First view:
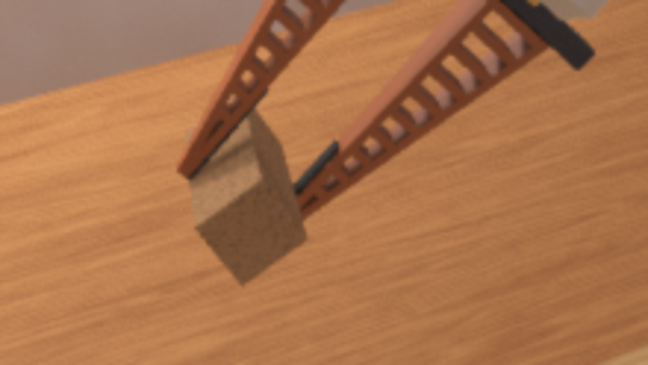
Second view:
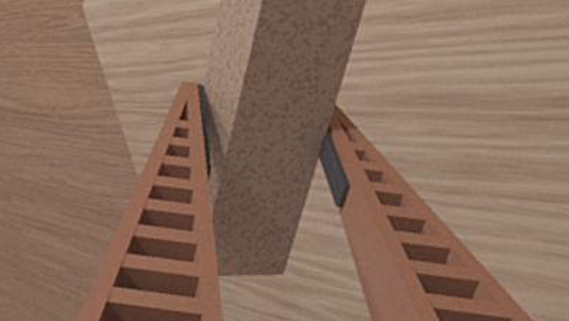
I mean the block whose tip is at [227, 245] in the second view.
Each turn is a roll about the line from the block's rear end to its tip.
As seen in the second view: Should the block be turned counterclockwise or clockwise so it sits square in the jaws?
clockwise

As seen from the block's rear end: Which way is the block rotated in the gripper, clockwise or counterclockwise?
counterclockwise

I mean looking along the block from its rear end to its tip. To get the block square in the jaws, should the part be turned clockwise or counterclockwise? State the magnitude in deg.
13° clockwise

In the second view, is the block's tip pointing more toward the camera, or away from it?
away
